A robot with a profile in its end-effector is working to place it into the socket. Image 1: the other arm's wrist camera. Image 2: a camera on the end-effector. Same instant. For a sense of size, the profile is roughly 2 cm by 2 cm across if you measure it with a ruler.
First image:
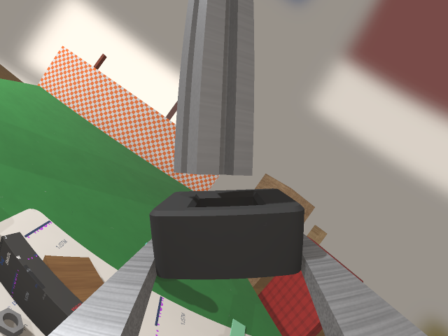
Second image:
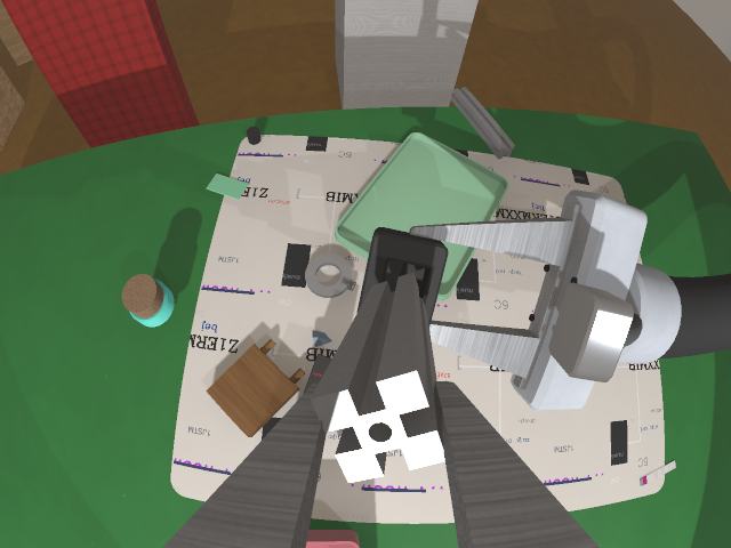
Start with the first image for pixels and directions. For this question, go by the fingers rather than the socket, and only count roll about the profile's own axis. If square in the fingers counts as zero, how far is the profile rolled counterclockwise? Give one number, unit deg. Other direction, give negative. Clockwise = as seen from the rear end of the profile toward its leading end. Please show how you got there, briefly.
Across its leading end, its midline runs from x=183, y=173 to x=235, y=174
Square in the fingers, that would run from x=181, y=173 to x=239, y=174
So it's rolled about 19° counterclockwise
Answer: 19
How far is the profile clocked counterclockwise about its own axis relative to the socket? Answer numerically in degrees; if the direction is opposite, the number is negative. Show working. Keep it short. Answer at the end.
Across its leading end, its midline runs from x=183, y=173 to x=235, y=174
Matched to the socket, that would run from x=182, y=172 to x=240, y=175
So it's rolled about 31° counterclockwise
Answer: 31
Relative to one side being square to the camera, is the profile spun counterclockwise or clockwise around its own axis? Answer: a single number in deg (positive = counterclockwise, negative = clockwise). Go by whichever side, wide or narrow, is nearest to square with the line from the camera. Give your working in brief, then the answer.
Across its leading end, its midline runs from x=183, y=173 to x=235, y=174
Square to the camera, that would run from x=181, y=172 to x=240, y=175
So it's rolled about 28° counterclockwise
Answer: 28
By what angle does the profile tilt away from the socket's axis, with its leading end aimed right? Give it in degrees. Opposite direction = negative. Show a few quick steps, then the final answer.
Leading end at x=211, y=174
50 mm back along its center line: x=217, y=41
If it were straight, that would be at x=207, y=37
The difference has a component of 9.5 px right
At about 2.69 px/mm, that's 9.5 / 2.69 = 3.5 mm
Its rear end leans asin(3.5 / 50) = 4° that way, so its leading end points left
Answer: -4
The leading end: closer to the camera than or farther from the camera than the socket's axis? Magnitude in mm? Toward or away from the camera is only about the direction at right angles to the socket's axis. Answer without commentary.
2.1 mm farther
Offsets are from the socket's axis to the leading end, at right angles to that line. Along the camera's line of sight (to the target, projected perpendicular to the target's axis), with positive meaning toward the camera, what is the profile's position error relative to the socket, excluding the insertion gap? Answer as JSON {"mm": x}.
{"mm": -2.1}
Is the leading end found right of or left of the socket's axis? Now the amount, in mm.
5.0 mm left
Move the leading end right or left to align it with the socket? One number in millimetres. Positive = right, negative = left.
5.0
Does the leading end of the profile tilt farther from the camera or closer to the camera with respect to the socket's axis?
Closer
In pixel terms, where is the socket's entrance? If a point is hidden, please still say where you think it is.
x=226, y=198
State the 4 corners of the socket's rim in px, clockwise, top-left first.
x=199, y=194, x=253, y=192, x=261, y=203, x=192, y=206
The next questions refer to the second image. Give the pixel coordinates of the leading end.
x=399, y=299
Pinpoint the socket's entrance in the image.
x=405, y=285
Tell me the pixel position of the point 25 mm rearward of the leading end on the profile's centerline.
x=397, y=312
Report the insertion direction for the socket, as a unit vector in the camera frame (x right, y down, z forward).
[0.06, -0.23, 0.97]
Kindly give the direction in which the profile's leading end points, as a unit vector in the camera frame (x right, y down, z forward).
[0.11, -0.15, 0.98]
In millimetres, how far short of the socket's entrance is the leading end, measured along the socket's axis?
8.4 mm
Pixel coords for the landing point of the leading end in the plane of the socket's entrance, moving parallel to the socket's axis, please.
x=399, y=294
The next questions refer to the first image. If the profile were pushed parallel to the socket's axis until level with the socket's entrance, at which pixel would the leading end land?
x=211, y=198
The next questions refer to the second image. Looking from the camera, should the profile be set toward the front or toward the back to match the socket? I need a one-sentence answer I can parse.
It should be set toward the front.
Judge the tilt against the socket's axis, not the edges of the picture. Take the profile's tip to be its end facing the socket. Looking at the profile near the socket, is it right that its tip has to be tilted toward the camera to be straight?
Yes
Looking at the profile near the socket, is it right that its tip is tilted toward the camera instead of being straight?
No
